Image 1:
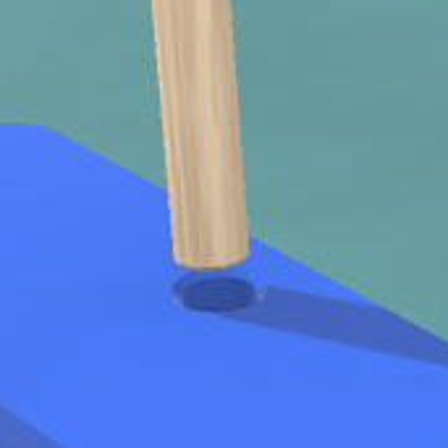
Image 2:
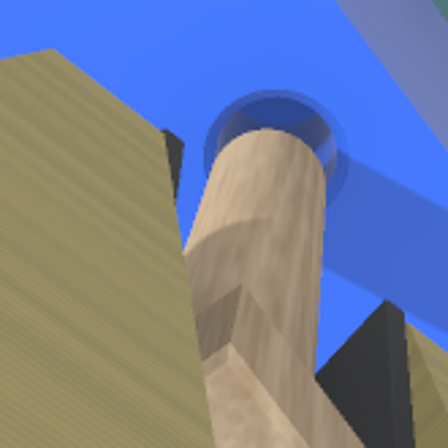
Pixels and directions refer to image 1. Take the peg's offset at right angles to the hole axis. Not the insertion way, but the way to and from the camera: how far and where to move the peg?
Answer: 0.6 mm farther from the camera
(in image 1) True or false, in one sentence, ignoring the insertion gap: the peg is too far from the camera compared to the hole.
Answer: False, it is not too far from the camera.
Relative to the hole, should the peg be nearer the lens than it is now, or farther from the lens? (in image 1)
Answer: Farther
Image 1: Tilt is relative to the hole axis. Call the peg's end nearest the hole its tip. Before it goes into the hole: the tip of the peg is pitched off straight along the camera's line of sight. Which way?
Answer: Toward the lens
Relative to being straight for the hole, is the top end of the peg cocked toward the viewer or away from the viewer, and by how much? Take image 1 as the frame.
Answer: Away from the viewer, 11°
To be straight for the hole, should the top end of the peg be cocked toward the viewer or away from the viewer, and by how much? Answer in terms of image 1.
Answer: Toward the viewer, 11°
